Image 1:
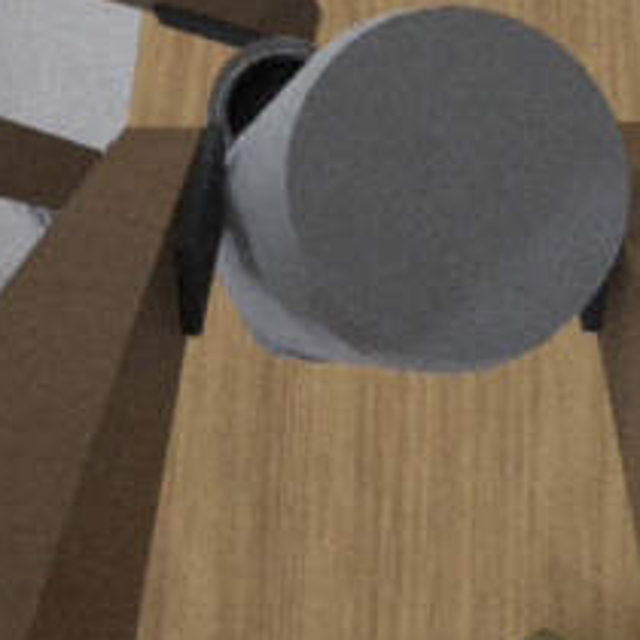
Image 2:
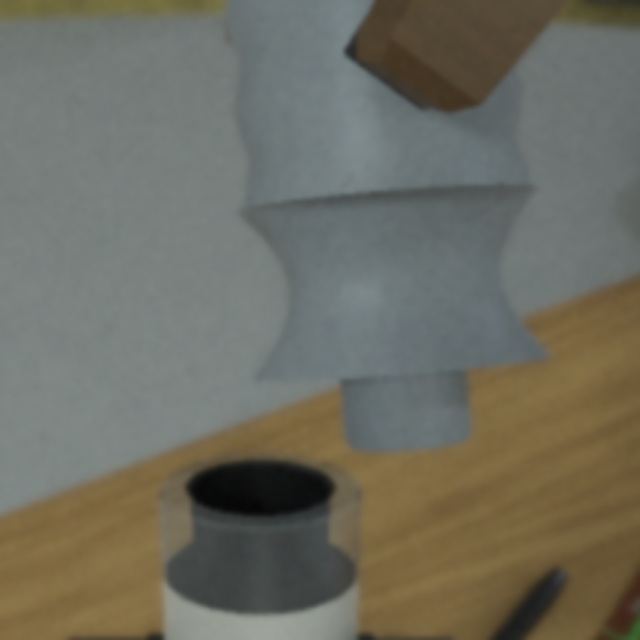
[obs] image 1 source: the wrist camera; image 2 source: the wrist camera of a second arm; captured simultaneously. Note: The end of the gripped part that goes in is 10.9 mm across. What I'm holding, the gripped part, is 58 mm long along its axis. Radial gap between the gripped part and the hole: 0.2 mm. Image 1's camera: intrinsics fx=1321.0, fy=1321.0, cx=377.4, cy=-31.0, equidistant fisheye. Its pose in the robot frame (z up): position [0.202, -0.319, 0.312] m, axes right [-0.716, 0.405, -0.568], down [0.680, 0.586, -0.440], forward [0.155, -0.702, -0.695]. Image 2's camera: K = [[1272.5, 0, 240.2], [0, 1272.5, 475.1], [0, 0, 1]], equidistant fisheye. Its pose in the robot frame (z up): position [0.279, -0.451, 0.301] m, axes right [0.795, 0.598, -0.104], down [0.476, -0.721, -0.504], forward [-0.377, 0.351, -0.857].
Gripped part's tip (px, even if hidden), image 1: (304, 238)
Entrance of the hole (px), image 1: (281, 109)
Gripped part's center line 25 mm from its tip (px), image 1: (354, 221)
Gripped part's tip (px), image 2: (408, 442)
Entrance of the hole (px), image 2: (260, 486)
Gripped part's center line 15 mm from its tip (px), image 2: (394, 266)
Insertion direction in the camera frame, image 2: [0.01, 0.93, 0.37]
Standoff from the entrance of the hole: 1.4 mm
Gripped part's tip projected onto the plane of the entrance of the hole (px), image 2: (407, 457)
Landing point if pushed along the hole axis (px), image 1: (305, 239)
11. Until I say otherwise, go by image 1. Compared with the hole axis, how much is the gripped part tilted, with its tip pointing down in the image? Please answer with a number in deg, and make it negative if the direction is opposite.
1
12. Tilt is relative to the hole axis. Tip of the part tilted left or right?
Left
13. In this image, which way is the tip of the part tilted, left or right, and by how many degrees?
Left, 14 degrees
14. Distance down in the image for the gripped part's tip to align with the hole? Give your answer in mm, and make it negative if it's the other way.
-14.0
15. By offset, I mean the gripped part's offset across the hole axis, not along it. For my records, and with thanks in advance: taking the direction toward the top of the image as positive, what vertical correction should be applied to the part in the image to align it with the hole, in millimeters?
+14.0 mm
